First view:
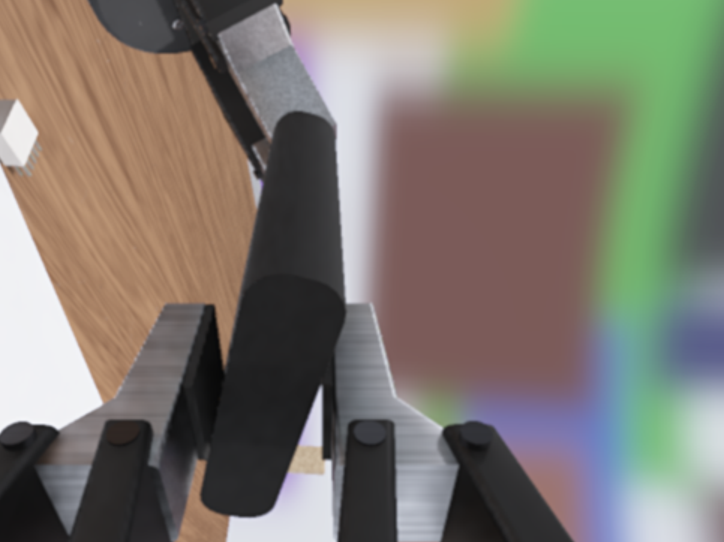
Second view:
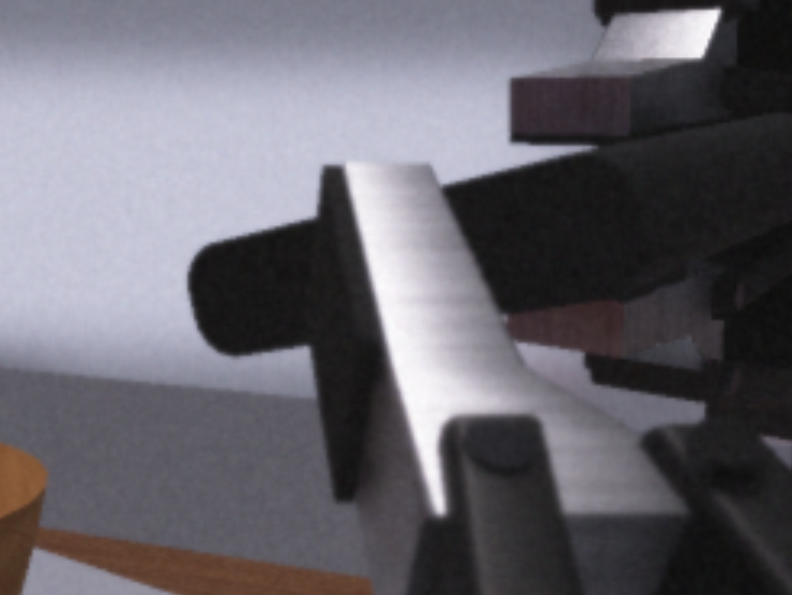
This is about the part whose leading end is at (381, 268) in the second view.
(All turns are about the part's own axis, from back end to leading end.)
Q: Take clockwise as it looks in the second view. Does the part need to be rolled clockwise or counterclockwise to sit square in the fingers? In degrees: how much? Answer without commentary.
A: clockwise, 15°
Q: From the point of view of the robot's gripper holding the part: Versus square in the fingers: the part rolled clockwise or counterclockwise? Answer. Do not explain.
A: clockwise
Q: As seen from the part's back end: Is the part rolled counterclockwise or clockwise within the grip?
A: clockwise
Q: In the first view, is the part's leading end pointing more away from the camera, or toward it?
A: away
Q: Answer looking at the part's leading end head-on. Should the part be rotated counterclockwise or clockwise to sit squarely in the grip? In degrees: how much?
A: clockwise, 15°
